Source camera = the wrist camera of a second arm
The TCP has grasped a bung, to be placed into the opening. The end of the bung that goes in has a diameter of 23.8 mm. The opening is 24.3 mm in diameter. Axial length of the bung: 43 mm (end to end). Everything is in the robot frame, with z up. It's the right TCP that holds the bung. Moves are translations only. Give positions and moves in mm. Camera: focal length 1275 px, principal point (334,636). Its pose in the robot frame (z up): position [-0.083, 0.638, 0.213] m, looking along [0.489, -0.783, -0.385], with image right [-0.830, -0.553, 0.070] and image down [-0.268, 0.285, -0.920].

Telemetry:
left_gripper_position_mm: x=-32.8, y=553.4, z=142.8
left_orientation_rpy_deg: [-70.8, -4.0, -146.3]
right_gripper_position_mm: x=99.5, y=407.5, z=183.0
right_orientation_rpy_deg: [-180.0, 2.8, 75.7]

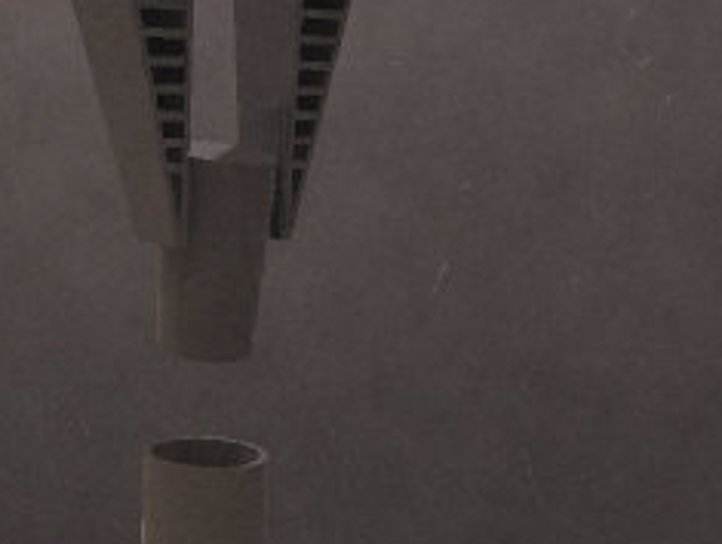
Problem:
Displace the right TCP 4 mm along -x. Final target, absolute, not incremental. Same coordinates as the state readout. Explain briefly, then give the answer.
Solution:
Now at x=99.5, y=407.5, z=183.0
Move by x=-4.0, y=0.0, z=0.0
x: 99.5 - 4.0 = 95.5
y: 407.5 + 0.0 = 407.5
z: 183.0 + 0.0 = 183.0
Answer: x=95.5, y=407.5, z=183.0
